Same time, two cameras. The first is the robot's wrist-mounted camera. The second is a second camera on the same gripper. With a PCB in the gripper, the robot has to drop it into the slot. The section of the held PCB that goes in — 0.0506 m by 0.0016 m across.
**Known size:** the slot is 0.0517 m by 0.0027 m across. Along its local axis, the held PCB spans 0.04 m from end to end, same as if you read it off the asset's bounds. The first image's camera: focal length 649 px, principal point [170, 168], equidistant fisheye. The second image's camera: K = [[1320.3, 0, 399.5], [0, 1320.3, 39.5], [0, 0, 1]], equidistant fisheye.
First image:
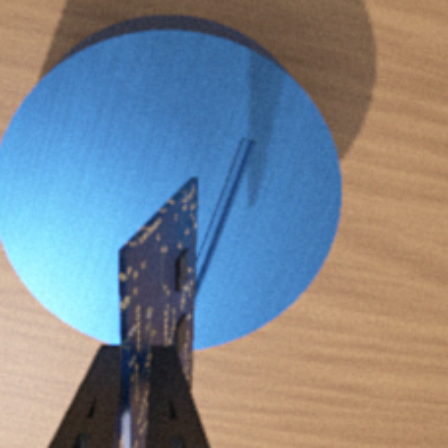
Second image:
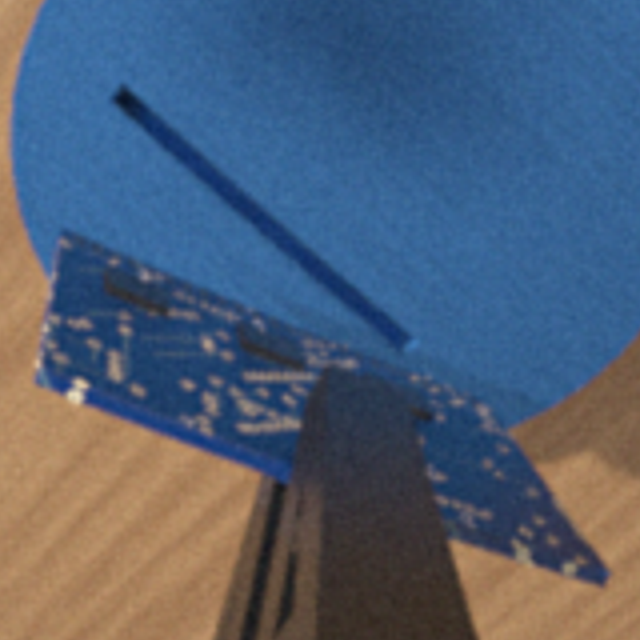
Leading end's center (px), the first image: [192, 290]
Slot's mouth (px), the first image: [214, 232]
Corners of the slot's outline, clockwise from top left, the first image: [243, 140], [253, 143], [187, 314], [178, 311]
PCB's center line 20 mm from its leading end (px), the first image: [163, 336]
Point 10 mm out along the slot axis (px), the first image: [216, 250]
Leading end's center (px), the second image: [279, 326]
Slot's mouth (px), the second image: [266, 228]
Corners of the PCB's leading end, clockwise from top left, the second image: [67, 228], [482, 399], [476, 411], [61, 242]
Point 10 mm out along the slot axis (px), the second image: [258, 266]
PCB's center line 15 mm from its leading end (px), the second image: [298, 377]
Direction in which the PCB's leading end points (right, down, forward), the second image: [-0.21, -0.12, 0.97]
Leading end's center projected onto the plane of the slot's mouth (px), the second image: [300, 193]
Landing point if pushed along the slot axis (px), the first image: [188, 226]

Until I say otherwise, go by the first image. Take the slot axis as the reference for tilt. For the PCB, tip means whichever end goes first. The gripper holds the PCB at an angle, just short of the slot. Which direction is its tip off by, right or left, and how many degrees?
Right, 16 degrees

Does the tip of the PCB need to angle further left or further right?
Further left

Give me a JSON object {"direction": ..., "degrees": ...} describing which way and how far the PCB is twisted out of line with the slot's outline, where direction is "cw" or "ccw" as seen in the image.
{"direction": "ccw", "degrees": 18}

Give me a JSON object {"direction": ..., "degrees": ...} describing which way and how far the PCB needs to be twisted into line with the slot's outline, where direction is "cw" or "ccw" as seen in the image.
{"direction": "cw", "degrees": 18}

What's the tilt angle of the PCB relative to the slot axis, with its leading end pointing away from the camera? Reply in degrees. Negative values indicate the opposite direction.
7

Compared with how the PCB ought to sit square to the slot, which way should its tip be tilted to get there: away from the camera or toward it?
Toward it

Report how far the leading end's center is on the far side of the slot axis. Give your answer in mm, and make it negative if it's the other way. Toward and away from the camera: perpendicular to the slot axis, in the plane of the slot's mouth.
-2.4

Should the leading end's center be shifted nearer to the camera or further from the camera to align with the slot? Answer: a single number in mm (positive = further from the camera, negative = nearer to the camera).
2.4

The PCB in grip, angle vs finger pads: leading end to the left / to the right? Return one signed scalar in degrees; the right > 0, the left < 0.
17

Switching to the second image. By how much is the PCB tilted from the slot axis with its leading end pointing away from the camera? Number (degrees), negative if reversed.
15

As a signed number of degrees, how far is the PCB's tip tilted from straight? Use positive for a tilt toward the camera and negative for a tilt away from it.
-15°
